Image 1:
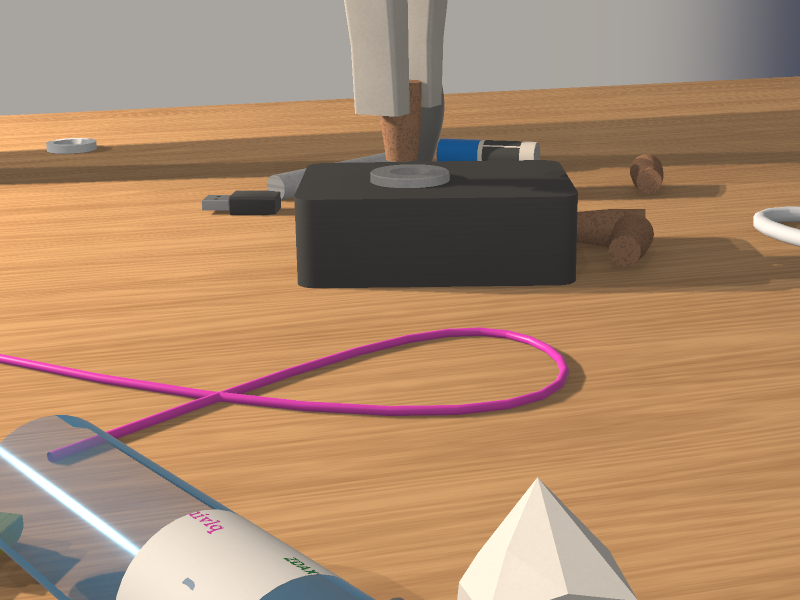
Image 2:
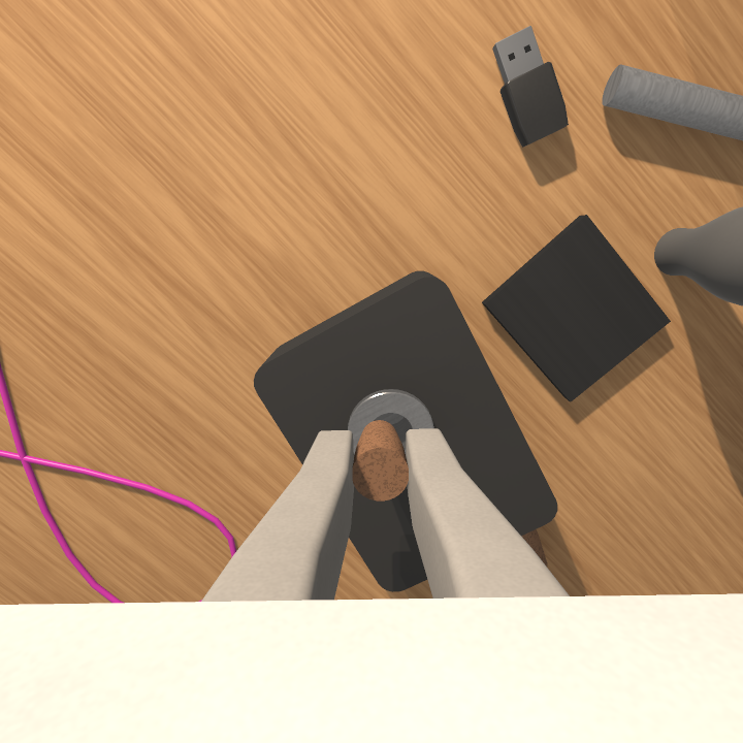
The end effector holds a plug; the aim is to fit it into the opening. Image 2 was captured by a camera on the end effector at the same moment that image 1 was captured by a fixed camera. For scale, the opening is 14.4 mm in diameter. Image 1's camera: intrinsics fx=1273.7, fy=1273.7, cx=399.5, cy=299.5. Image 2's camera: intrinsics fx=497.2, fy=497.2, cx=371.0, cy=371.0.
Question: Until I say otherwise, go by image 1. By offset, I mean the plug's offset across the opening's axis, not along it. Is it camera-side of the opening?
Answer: Yes.
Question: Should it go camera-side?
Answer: No.
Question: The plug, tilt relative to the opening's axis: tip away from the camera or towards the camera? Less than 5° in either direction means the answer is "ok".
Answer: ok
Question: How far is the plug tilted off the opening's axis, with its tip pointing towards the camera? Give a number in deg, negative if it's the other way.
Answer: 0.4
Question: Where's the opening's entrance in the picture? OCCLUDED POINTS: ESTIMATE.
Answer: (409, 171)
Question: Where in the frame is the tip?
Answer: (402, 159)
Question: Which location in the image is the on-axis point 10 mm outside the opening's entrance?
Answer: (409, 143)
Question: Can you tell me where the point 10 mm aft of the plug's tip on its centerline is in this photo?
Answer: (401, 130)
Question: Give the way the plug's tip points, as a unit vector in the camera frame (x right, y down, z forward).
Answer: [0.03, 0.96, 0.27]
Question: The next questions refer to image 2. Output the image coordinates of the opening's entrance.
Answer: (390, 433)
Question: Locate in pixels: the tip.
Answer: (379, 437)
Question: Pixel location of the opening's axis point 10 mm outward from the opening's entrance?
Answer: (391, 446)
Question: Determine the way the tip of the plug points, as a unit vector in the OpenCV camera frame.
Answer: [0.01, -0.24, 0.97]
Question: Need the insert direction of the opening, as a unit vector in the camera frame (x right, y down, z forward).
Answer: [0.00, -0.26, 0.97]
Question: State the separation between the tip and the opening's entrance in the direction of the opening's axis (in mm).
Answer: 4.8 mm
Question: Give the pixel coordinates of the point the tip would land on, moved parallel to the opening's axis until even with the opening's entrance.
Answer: (379, 431)
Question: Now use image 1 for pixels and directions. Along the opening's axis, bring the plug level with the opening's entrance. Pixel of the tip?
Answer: (402, 172)
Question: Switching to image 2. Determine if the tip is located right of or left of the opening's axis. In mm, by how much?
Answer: Left, 3.7 mm
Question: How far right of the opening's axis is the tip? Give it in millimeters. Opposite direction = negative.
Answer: -3.7
